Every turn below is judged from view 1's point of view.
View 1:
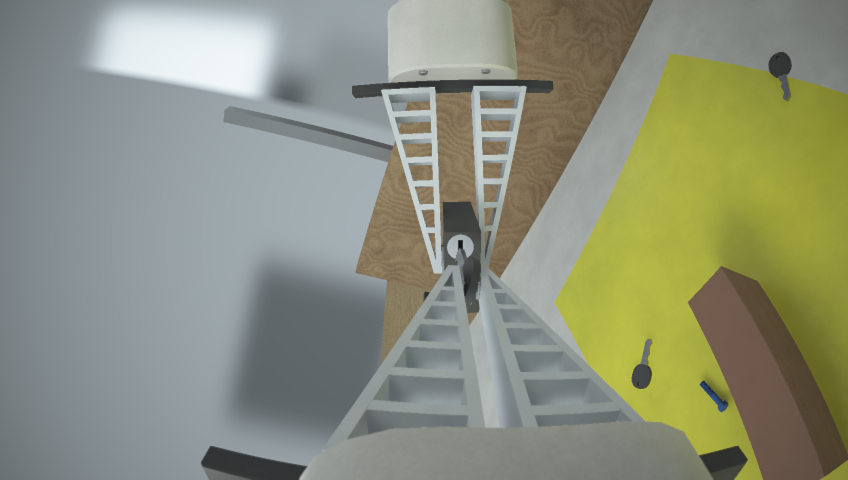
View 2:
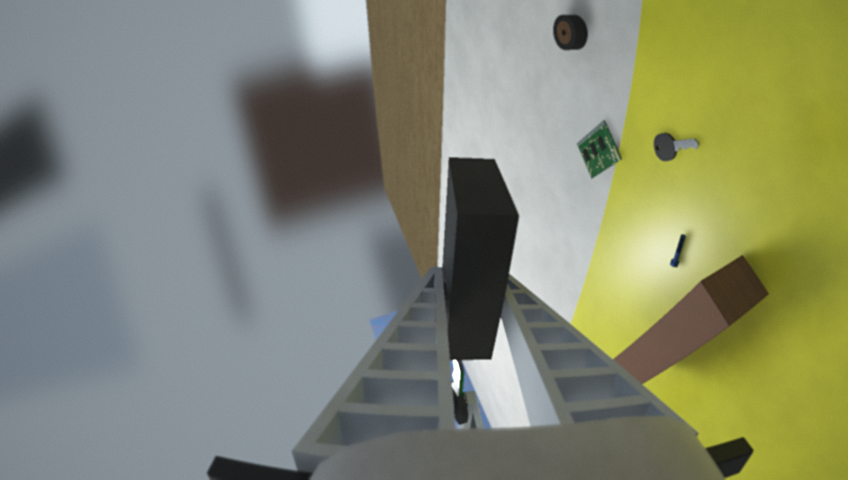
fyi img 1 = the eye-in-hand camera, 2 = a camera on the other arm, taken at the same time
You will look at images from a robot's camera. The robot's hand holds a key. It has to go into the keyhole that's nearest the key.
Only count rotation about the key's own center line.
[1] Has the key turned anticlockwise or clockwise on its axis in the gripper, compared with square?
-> Clockwise
